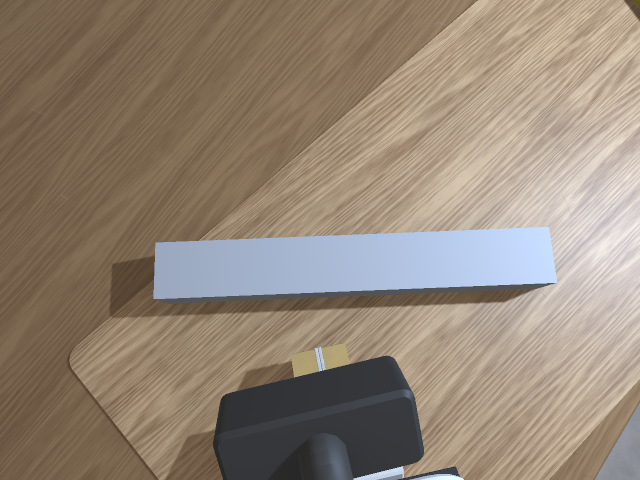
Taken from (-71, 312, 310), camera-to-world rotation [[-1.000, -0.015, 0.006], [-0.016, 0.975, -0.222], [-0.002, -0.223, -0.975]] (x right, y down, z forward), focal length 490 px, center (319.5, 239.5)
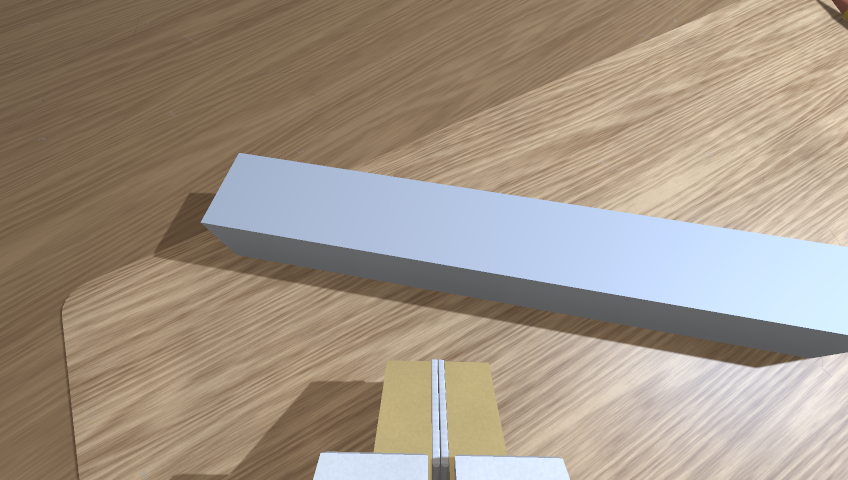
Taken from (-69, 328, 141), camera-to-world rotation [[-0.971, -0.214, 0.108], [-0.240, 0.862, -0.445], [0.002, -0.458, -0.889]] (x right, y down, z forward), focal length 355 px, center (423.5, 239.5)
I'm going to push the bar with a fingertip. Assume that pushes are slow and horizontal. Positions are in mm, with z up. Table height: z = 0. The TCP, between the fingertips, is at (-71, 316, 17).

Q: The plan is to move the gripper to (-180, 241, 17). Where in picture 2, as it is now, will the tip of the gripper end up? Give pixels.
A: (759, 255)

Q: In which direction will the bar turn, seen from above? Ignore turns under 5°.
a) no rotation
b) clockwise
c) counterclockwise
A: c
